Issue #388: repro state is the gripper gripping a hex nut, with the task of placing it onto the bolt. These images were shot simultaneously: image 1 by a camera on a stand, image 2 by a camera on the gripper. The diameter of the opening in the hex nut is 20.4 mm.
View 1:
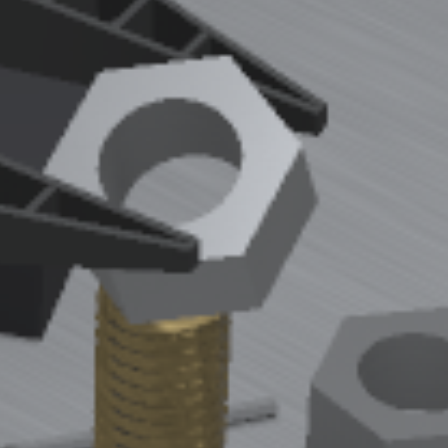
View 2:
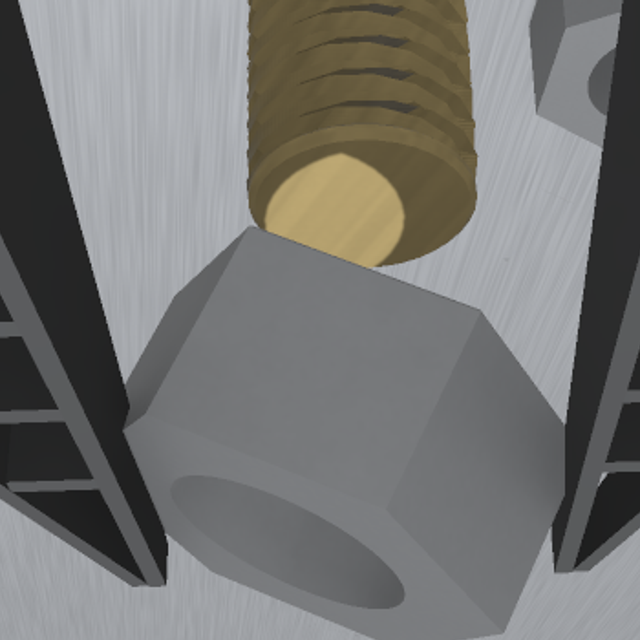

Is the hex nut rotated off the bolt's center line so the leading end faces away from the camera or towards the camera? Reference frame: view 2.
Towards

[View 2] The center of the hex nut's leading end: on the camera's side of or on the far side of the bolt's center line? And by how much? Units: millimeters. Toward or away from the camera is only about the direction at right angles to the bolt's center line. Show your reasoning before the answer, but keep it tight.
View 2: leading end at (375, 368), bolt at (363, 208)
View 1: leading end at (189, 218), bolt at (164, 285)
Let g be the gap along the axis, d the offset away from view 2's camera, and s the offset to the right in view 2
s ≈ 0.6 mm
In view 2 it looks 13.0 mm out along the axis: 0.82 g + 0.58 d = 13.0
In view 1 it looks 3.3 mm across the axis (right is positive): 0.87 d + 0.49 s = 3.3
Solving: g = 13.4 mm, d = 3.5 mm
Final answer: Far side, 3.5 mm
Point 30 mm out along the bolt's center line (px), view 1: (170, 120)
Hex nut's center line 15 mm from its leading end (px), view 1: (172, 168)
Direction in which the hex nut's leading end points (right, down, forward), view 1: [0.18, 0.53, 0.83]
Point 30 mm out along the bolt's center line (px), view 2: (372, 537)
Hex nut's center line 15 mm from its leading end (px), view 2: (297, 523)
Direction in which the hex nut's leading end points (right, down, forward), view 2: [0.40, -0.86, 0.32]
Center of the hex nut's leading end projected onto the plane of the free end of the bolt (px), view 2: (371, 231)
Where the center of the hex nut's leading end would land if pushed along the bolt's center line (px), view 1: (187, 290)
